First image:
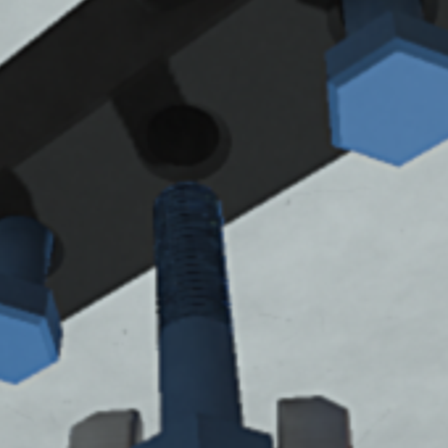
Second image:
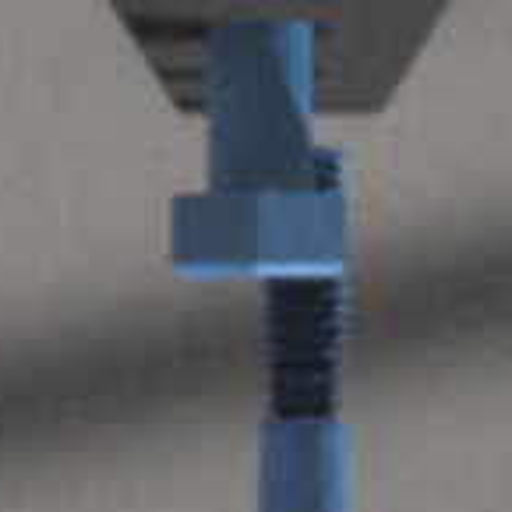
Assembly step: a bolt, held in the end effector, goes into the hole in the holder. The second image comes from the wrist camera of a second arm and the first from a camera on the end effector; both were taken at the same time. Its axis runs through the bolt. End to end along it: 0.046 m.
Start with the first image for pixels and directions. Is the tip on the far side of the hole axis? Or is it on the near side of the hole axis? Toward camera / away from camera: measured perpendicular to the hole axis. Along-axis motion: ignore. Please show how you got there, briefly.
The first image: tip at (186, 208), hole at (182, 143)
The second image: tip at (303, 152), hole at (263, 75)
Let g be the gap along the axis, d the offset away from the first image's camera, and s the offset to the right in the first image
s ≈ 0.9 mm
In the first image it looks 7.3 mm out along the axis: 0.58 g + 0.81 d = 7.3
In the second image it looks 7.0 mm out along the axis: 0.99 g + 0.08 d - 0.09 s = 7.0
Solving: g = 6.8 mm, d = 4.1 mm
So: Far side
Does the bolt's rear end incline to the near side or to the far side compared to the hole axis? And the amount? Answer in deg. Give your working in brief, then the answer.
Tip at (186, 208)
30 mm back along its center line: (199, 389)
If it were straight, that would be at (176, 403)
The difference has a component of 14.4 px to the near side
At about 6.96 px/mm, that's 14.4 / 6.96 = 2.1 mm
Its rear end leans asin(2.1 / 30) = 4° that way, so its tip points to the far side
So: 4° to the near side
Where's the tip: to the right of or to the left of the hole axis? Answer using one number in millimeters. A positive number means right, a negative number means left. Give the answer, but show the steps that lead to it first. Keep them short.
Tip at (186, 208), hole at (182, 143)
Gap along the axis ≈ 6.8 mm
Pushed straight in, it lands at (188, 172)
Its miss has a component of 7.8 px right
Scale that way ≈ 8.51 px/mm
Offset = 7.8 / 8.51 = 0.9 mm
So: 0.9
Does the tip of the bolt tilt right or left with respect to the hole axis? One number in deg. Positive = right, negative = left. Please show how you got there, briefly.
Tip at (186, 208)
30 mm back along its center line: (199, 389)
If it were straight, that would be at (176, 403)
The difference has a component of 21.3 px right
At about 10.42 px/mm, that's 21.3 / 10.42 = 2.0 mm
Its rear end leans asin(2.0 / 30) = 4° that way, so its tip points left
So: -4
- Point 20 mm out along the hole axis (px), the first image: (175, 256)
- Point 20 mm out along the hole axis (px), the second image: (262, 301)
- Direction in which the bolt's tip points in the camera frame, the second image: [0.01, -0.96, 0.29]
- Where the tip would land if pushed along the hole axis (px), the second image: (303, 77)
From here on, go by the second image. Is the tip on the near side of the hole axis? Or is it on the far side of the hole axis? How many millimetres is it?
2.0 mm to the far side
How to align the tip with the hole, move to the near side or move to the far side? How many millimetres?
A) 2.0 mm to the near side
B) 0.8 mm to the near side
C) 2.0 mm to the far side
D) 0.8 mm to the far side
A
